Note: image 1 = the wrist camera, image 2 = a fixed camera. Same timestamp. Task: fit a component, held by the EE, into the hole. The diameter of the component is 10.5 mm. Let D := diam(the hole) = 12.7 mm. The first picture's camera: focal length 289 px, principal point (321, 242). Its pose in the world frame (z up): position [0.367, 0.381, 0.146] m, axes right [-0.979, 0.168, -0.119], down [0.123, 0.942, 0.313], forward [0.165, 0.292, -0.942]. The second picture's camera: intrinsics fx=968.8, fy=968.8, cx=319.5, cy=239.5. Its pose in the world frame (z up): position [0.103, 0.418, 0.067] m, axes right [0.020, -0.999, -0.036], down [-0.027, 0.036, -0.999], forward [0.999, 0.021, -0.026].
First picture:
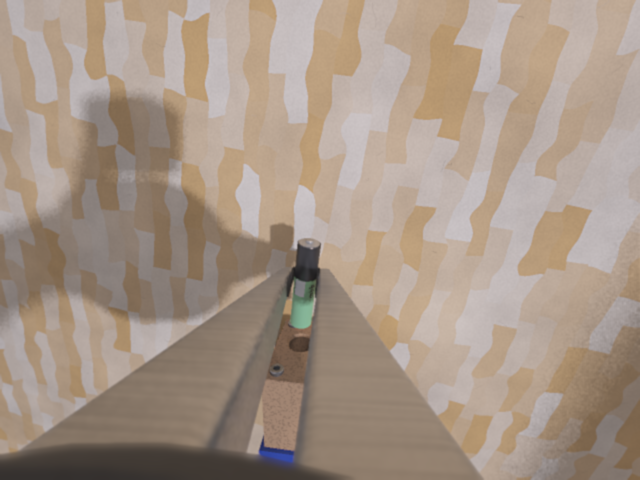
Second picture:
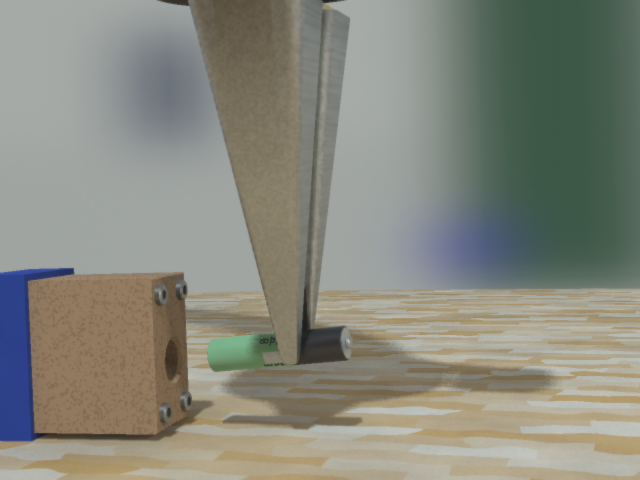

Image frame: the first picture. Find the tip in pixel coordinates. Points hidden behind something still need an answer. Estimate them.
(300, 321)
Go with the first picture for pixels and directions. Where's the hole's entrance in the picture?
(301, 342)
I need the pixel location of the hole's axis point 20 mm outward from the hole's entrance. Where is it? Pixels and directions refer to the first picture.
(301, 308)
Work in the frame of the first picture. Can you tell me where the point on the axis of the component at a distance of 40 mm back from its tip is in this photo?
(308, 250)
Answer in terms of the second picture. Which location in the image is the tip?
(213, 355)
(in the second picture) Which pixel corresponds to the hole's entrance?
(173, 359)
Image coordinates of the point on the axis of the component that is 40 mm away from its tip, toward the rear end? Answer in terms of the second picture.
(334, 344)
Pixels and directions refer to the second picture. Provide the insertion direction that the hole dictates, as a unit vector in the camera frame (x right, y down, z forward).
[-0.98, 0.03, 0.22]
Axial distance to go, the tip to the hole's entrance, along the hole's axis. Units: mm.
13.3 mm
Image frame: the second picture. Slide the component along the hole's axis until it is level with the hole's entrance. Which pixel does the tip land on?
(173, 355)
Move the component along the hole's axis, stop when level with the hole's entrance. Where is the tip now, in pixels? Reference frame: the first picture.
(300, 344)
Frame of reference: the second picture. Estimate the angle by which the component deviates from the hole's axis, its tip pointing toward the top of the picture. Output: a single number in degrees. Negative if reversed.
-5
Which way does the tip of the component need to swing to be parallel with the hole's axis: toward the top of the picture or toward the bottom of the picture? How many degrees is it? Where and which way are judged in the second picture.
Up, 5 degrees
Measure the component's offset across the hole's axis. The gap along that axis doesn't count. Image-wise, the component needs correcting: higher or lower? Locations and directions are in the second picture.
Lower
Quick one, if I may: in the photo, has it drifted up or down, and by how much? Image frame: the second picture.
Up, 1.4 mm
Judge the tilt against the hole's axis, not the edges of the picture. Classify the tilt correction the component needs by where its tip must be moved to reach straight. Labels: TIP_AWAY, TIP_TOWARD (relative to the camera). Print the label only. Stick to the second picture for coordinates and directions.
TIP_TOWARD
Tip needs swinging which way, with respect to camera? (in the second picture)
Toward the camera.
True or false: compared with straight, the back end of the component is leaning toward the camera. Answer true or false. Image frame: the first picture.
true
